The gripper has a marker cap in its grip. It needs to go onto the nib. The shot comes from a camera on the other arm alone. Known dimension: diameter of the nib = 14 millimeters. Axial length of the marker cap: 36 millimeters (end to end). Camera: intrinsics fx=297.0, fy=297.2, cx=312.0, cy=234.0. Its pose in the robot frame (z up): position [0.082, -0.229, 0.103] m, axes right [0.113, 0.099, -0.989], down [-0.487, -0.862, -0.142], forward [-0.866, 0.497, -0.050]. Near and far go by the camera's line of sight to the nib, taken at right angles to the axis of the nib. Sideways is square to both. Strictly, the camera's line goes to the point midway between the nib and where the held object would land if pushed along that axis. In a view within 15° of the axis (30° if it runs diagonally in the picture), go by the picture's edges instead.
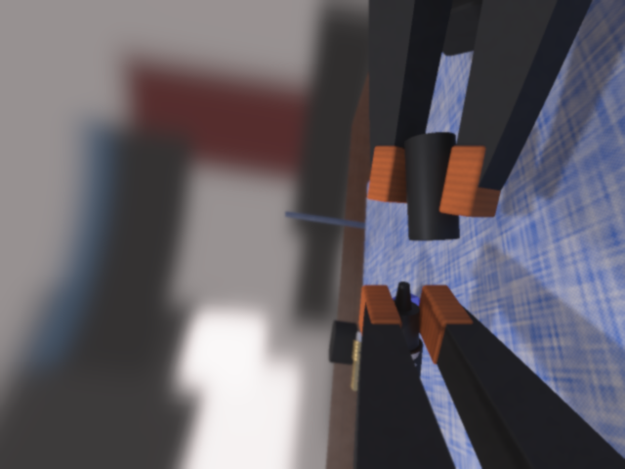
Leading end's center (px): (433,239)
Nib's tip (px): (404,283)
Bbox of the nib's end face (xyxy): [398, 281, 409, 286]
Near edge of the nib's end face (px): (403,286)
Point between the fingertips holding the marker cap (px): (425,207)
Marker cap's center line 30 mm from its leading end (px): (430,156)
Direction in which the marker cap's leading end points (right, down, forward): [0.05, 1.00, 0.02]
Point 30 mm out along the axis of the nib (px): (408,206)
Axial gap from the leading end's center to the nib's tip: 18 mm
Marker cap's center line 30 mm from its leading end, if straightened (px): (440,153)
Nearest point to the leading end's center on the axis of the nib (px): (406,239)
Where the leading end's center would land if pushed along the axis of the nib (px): (429,284)

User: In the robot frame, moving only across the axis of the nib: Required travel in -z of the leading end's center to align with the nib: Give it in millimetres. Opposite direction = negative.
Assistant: -9

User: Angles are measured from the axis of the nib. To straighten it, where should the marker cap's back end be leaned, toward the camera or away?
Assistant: It should be leaned toward the camera.

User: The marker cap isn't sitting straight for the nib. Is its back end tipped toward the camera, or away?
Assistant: Away

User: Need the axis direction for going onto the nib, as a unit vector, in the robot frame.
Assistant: [-0.70, -0.69, -0.18]

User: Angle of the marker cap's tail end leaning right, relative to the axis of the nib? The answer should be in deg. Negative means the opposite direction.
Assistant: -6

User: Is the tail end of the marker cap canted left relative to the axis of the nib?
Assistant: Yes

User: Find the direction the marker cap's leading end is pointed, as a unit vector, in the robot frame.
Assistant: [-0.49, -0.85, -0.19]
